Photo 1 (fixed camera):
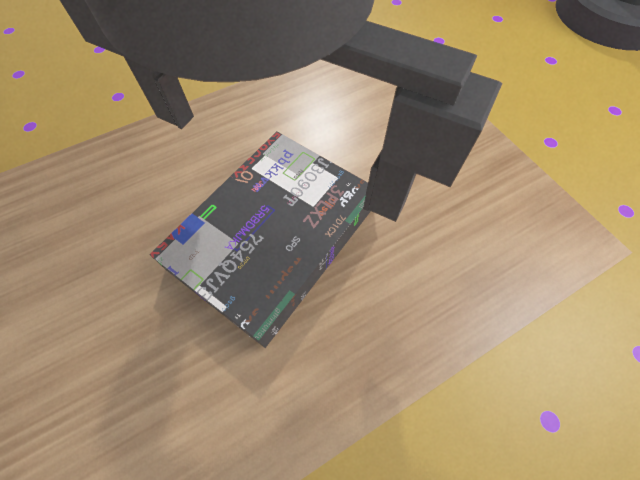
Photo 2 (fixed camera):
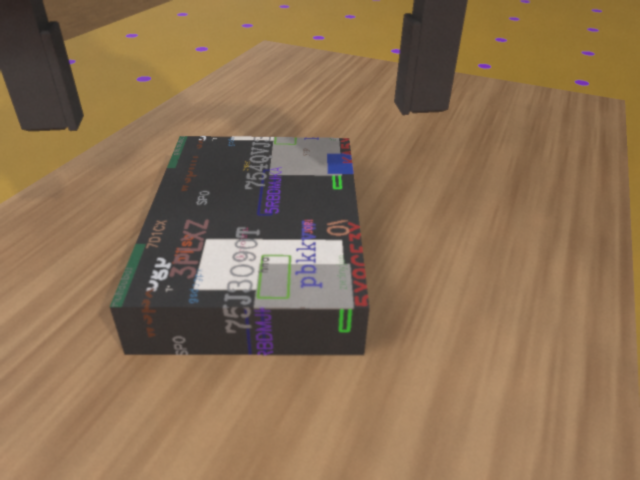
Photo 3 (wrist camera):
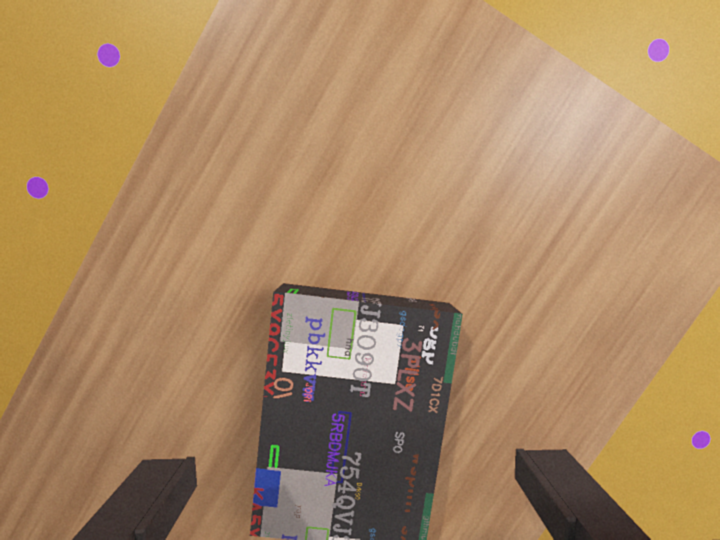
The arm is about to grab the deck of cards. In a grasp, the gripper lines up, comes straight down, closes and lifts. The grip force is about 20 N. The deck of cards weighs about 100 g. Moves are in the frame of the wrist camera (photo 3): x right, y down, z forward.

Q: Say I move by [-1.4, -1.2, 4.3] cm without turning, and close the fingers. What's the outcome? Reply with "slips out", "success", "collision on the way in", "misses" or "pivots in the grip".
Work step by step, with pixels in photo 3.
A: Open fingertips: [209, 382] and [434, 377]
Their height above the table: 1.1 cm
Way in: a finger hits the deck of cards at [440, 376].
Answer: collision on the way in

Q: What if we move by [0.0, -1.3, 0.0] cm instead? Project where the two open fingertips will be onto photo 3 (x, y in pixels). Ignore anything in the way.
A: [196, 423] and [514, 416]

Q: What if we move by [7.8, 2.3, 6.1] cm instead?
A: [436, 449] and [635, 444]

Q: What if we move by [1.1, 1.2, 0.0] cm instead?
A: [238, 514] and [555, 506]
